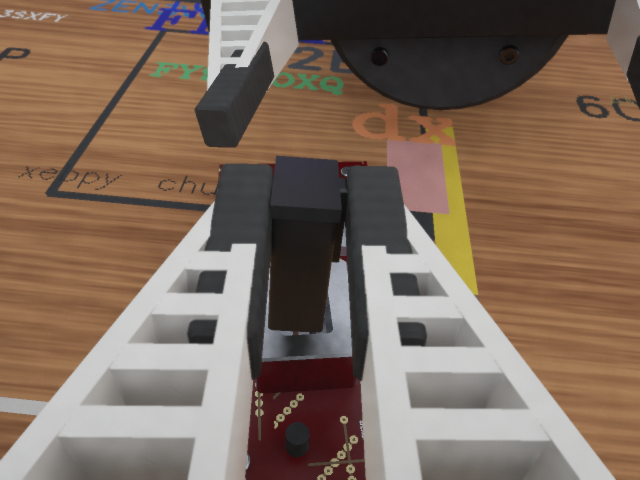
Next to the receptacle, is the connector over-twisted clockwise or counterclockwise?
clockwise

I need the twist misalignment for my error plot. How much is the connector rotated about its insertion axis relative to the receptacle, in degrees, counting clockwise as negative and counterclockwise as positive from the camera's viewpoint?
-5°

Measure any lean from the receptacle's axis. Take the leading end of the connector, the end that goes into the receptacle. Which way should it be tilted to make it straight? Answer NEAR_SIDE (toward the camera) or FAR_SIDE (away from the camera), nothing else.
FAR_SIDE

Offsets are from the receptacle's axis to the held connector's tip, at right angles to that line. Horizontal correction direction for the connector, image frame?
right

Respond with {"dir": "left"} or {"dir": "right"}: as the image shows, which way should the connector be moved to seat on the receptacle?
{"dir": "right"}

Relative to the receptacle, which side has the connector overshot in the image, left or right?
Left

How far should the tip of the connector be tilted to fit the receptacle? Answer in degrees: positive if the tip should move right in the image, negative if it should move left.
+3°

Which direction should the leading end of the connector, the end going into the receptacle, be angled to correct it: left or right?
right

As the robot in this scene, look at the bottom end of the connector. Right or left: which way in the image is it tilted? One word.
left

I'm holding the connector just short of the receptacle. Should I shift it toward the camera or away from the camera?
I should shift it away from the camera.

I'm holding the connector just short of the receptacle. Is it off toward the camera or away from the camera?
It's off toward the camera.
